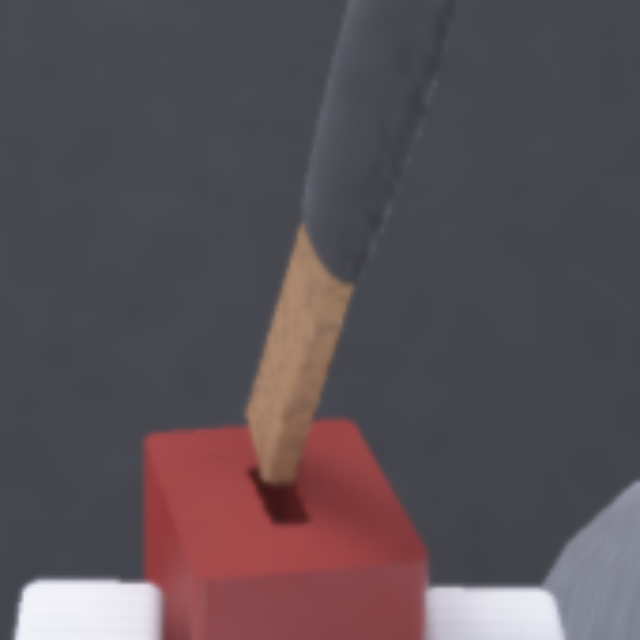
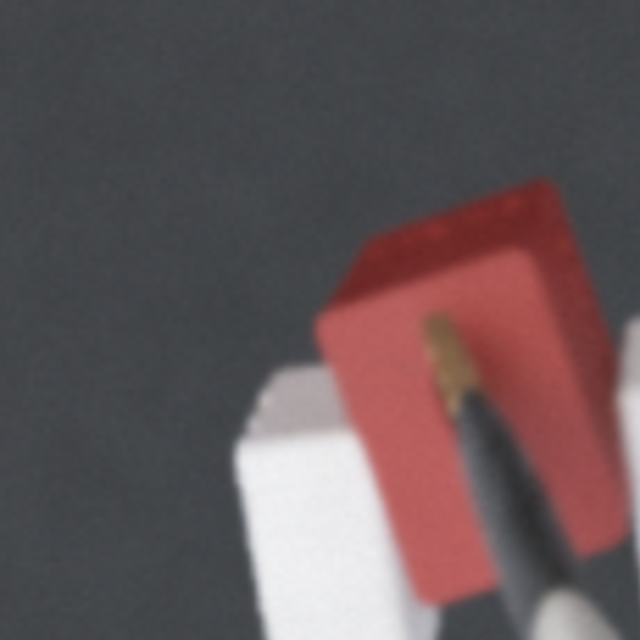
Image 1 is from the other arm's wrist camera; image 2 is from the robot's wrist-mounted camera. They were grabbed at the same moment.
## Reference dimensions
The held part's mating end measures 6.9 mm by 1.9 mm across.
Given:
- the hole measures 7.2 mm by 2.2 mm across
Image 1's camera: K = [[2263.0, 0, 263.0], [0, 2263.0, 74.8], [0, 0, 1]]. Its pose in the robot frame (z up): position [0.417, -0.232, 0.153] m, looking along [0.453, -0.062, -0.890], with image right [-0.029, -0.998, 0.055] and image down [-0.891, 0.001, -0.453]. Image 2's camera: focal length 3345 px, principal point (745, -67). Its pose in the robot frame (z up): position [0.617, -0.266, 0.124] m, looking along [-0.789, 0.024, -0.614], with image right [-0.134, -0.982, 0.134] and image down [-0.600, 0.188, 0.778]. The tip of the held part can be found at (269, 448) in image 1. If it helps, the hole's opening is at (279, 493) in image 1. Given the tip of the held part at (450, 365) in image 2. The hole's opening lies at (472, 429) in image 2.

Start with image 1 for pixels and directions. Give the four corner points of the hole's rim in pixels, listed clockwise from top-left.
(247, 466), (284, 463), (312, 521), (273, 525)

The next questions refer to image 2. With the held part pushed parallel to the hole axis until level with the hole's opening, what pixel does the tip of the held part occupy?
(452, 361)

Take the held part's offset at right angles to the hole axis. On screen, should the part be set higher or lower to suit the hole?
lower

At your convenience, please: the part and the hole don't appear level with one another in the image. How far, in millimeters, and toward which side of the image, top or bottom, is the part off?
Toward the top, 4 mm

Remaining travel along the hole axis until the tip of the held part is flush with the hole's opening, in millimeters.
1 mm

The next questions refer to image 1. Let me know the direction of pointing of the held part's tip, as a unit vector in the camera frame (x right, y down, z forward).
[-0.24, 0.87, 0.44]

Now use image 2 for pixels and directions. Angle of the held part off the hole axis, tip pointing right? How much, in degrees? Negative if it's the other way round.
-14

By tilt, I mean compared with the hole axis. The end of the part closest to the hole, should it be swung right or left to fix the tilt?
It should be swung right.

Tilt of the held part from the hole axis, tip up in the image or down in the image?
up

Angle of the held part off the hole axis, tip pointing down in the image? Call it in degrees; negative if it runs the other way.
-8

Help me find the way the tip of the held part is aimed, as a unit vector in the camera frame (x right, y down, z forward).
[-0.24, -0.24, 0.94]

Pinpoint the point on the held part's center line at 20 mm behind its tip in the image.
(511, 507)

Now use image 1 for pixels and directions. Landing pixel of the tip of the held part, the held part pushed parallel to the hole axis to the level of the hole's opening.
(268, 461)

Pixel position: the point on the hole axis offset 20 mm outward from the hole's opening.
(286, 158)

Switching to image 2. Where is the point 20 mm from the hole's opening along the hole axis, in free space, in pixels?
(438, 527)

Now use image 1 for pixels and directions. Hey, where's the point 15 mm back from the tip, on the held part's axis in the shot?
(333, 231)

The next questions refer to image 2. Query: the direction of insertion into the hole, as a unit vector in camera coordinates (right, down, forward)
[0.00, -0.10, 0.99]

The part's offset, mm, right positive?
-1 mm

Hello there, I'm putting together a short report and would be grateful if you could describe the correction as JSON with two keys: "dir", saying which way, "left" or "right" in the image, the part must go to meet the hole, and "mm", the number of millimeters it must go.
{"dir": "right", "mm": 1}
